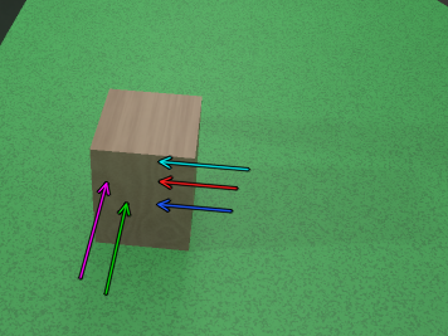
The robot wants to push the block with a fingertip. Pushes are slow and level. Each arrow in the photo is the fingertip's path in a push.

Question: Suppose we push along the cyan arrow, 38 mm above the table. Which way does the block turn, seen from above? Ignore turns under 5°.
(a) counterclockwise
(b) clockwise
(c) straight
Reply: b
